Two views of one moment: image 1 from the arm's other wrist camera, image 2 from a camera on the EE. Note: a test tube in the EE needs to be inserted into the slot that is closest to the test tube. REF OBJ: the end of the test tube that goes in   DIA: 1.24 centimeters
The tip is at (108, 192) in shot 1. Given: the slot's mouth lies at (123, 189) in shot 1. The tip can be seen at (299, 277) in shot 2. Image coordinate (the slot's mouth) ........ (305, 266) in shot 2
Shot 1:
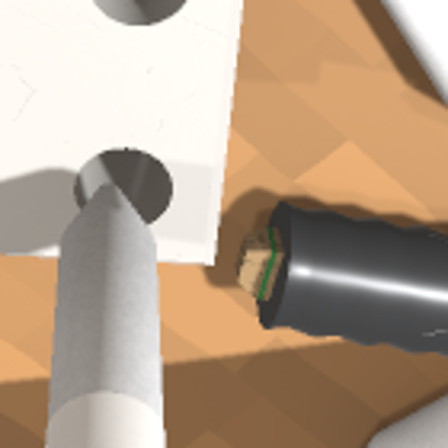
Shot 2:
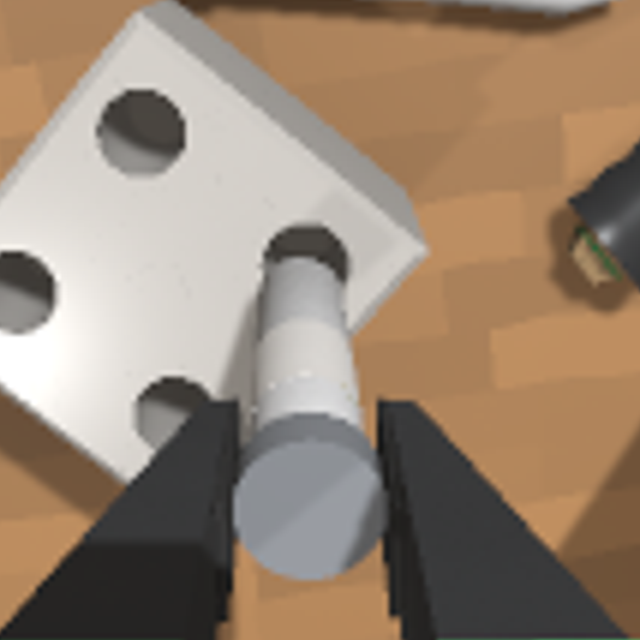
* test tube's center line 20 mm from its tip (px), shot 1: (107, 300)
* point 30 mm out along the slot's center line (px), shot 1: (128, 354)
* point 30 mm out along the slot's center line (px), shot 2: (305, 320)
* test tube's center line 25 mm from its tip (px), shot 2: (301, 329)
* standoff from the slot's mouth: 0 mm
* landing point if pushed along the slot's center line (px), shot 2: (299, 277)
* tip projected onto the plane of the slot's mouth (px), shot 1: (108, 191)
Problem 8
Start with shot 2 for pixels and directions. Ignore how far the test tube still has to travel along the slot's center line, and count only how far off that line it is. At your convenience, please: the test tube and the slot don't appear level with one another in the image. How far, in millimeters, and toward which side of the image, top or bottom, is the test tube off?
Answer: Toward the bottom, 2 mm
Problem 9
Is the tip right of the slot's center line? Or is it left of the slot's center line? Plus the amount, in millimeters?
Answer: 1 mm left
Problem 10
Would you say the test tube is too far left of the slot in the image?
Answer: Yes
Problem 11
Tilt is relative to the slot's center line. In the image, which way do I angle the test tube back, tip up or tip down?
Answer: Tip down
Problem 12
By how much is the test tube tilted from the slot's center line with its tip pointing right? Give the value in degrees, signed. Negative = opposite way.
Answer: -1.0
